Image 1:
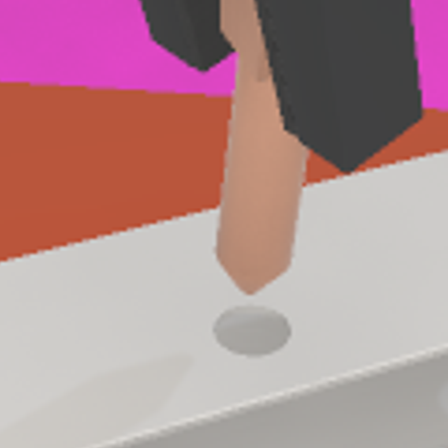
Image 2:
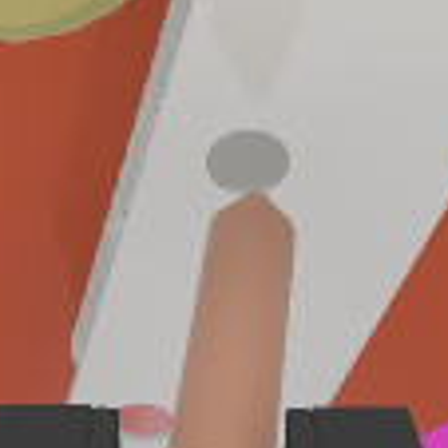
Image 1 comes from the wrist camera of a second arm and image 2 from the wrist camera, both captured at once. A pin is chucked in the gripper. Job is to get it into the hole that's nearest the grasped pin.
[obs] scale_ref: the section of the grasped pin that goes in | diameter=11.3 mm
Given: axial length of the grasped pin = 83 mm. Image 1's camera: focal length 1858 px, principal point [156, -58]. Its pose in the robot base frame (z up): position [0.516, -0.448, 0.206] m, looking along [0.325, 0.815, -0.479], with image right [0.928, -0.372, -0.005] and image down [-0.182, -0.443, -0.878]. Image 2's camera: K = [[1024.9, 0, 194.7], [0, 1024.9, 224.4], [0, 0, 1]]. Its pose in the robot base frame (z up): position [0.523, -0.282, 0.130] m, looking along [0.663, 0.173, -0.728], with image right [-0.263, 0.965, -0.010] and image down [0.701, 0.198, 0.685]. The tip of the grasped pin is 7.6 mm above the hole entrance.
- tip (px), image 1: [249, 286]
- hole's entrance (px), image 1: [252, 330]
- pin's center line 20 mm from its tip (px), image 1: [262, 185]
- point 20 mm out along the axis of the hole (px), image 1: [254, 222]
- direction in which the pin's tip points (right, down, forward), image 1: [-0.07, 0.82, 0.57]
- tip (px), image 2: [256, 200]
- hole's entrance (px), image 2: [247, 162]
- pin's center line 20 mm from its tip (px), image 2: [241, 311]
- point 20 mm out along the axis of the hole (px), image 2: [252, 266]
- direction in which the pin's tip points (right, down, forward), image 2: [0.14, -0.68, 0.72]
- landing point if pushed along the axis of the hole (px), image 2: [255, 163]
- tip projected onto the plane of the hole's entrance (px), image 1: [248, 326]
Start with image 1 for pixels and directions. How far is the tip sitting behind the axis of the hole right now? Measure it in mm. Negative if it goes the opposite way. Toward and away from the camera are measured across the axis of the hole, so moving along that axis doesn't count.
0.8
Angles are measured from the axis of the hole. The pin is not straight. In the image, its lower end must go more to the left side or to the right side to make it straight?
right
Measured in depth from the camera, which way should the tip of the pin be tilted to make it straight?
Toward the camera
